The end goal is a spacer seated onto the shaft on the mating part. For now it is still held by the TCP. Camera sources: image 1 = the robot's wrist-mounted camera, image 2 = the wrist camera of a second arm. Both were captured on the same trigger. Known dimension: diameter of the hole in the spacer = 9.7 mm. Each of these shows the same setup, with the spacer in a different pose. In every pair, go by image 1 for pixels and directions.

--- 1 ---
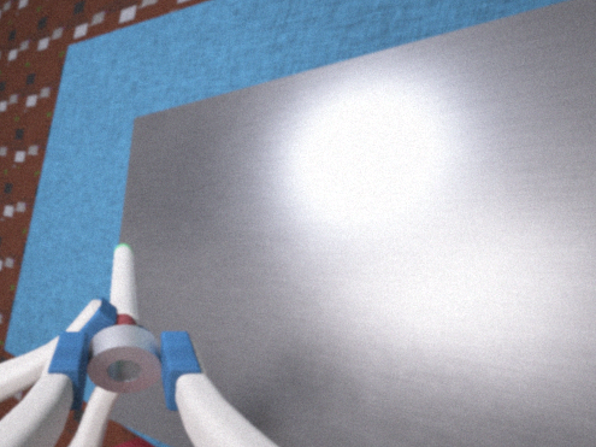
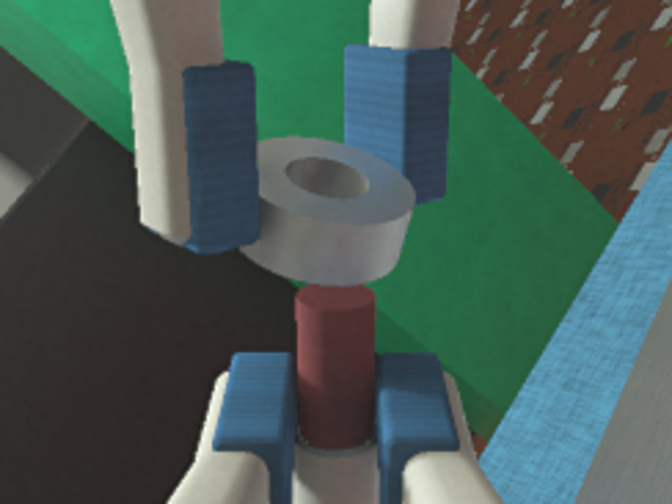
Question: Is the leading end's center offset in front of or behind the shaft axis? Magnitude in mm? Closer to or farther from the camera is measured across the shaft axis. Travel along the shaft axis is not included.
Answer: in front, 4 mm
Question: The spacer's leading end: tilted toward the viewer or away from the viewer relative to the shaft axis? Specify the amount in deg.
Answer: toward, 18 degrees
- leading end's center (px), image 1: (123, 349)

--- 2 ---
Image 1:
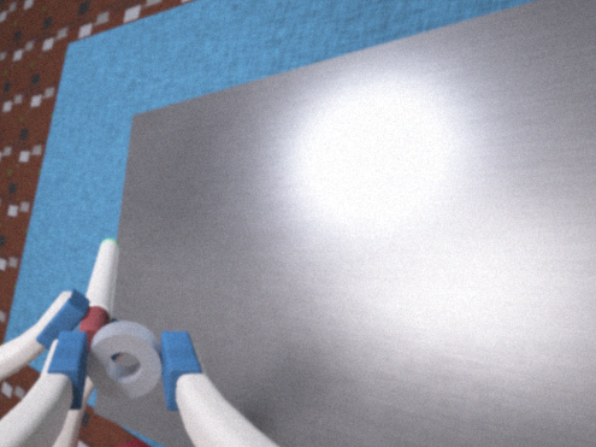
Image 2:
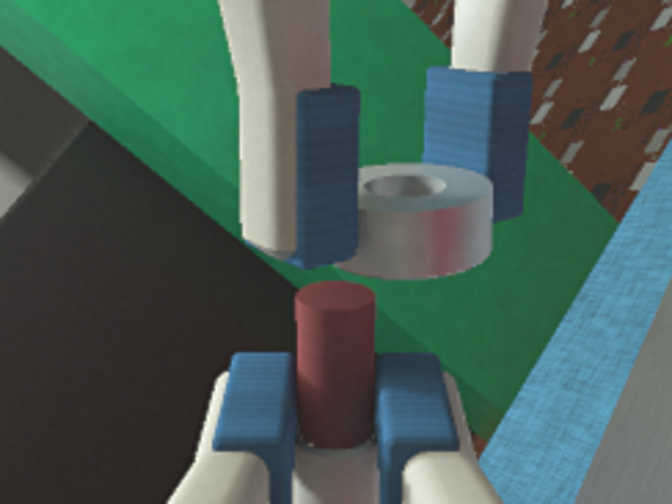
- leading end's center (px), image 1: (125, 352)

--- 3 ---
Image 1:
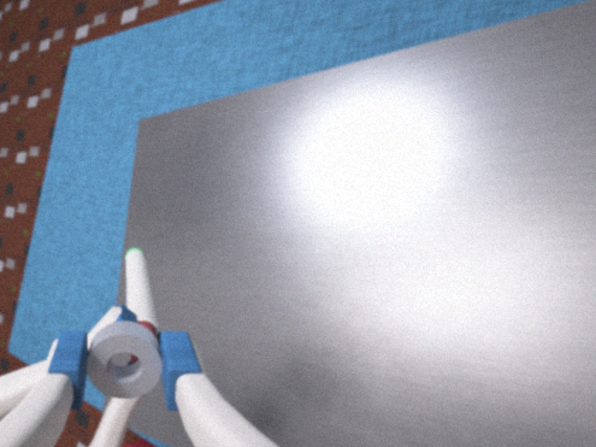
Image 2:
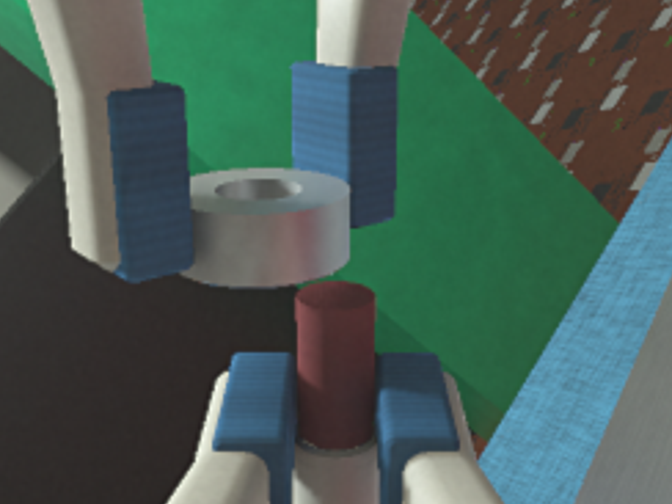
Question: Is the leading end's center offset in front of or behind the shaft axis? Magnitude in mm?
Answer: in front, 6 mm
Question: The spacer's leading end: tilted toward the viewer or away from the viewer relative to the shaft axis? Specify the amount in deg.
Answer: 0 degrees
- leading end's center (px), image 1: (124, 352)

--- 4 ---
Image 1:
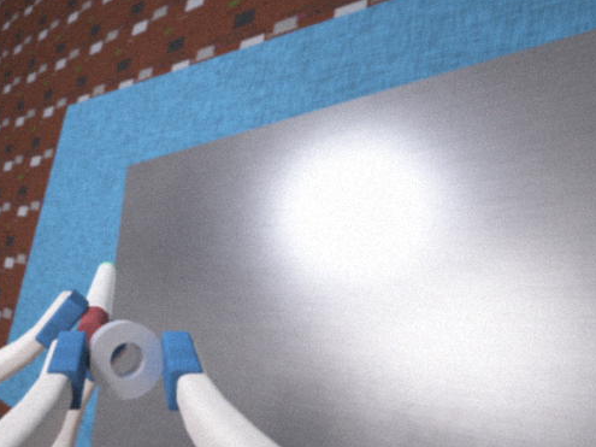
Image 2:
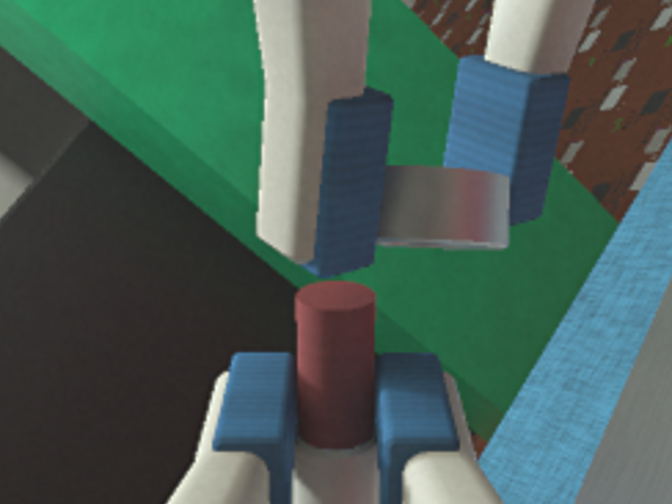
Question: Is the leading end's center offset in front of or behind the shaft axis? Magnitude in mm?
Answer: behind, 3 mm
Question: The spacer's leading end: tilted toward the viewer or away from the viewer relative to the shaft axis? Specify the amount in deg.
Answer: away, 16 degrees
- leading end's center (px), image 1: (120, 355)

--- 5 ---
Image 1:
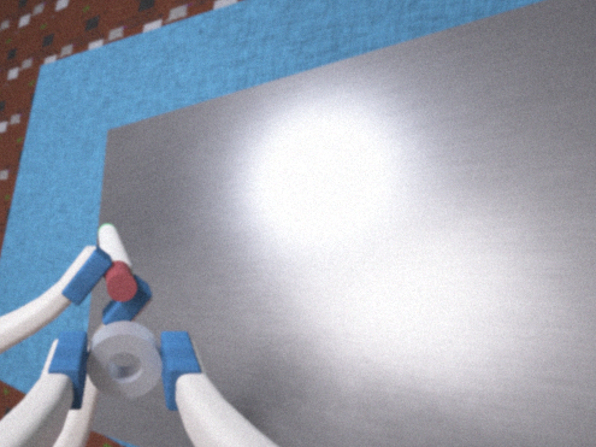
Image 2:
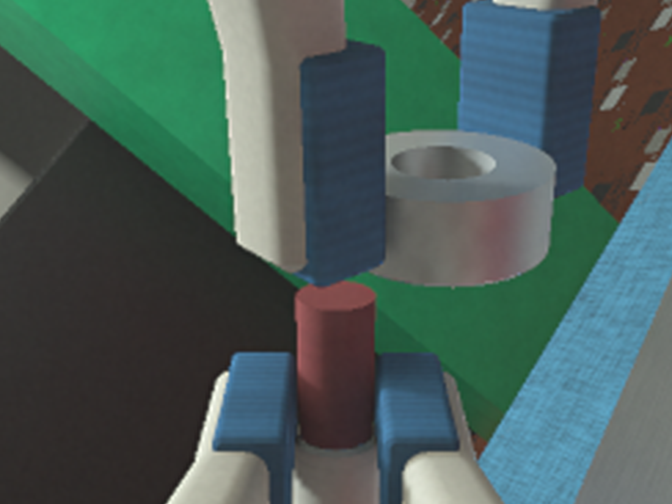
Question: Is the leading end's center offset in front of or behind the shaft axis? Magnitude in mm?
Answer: behind, 16 mm
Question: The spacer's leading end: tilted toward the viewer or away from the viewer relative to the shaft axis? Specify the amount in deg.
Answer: toward, 3 degrees
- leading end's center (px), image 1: (124, 352)
